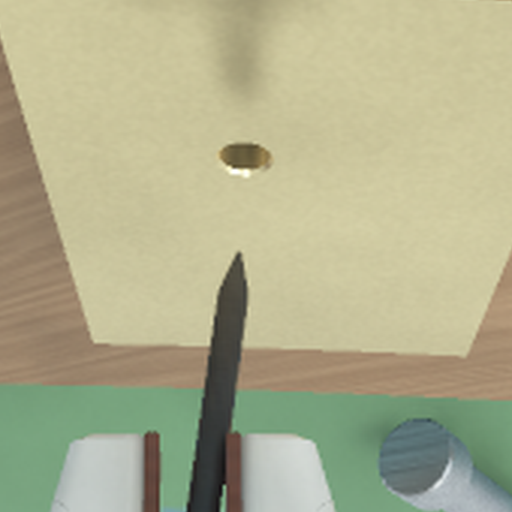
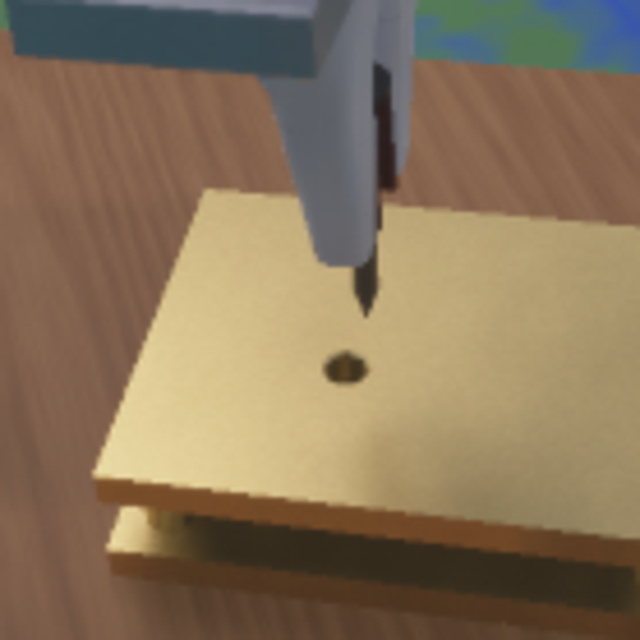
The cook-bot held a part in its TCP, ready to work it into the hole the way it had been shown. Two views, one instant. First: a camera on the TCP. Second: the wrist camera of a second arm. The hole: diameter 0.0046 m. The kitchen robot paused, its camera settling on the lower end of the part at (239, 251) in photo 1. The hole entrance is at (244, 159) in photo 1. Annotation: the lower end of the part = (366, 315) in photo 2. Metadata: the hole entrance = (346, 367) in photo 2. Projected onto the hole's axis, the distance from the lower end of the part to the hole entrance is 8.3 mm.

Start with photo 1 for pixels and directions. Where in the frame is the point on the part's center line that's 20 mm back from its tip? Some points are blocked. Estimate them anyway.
(209, 462)

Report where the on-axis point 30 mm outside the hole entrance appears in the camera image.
(231, 469)

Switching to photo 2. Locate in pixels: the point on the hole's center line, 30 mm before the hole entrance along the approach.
(330, 154)

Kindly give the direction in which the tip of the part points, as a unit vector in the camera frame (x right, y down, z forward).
[0.03, 0.76, 0.65]

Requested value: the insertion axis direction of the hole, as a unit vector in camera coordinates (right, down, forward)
[0.06, 0.82, 0.57]

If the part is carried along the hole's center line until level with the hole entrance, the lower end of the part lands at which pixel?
(370, 371)

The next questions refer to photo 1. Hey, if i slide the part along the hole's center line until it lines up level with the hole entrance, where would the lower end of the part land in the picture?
(242, 175)

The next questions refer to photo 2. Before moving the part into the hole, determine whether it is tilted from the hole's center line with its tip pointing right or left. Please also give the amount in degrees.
Left, 1°

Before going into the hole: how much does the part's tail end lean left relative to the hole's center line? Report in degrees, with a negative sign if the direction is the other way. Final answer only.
-1

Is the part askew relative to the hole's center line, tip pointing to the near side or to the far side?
Far side

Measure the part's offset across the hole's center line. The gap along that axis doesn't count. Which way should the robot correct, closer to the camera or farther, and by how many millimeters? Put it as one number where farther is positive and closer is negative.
+0.8 mm

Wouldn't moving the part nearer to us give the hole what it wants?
No

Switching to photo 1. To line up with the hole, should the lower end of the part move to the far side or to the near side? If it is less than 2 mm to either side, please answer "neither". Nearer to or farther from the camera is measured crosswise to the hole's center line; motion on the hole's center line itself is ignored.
Near side

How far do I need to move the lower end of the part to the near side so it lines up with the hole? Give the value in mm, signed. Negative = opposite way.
2.7
